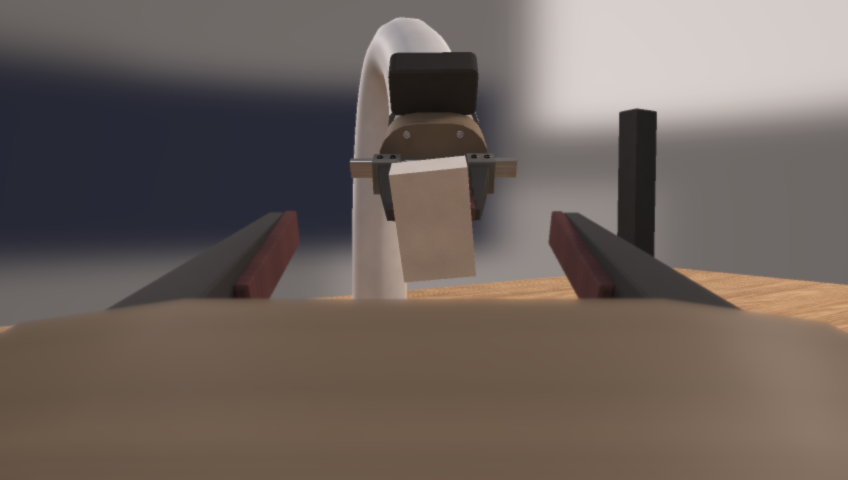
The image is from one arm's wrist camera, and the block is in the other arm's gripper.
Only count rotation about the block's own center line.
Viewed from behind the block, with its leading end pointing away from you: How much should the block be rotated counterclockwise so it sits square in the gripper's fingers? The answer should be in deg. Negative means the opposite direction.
6
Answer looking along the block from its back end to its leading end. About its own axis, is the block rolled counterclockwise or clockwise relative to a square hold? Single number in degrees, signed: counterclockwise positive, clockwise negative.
-6
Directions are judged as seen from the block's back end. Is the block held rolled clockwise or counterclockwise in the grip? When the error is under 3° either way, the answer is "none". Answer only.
clockwise
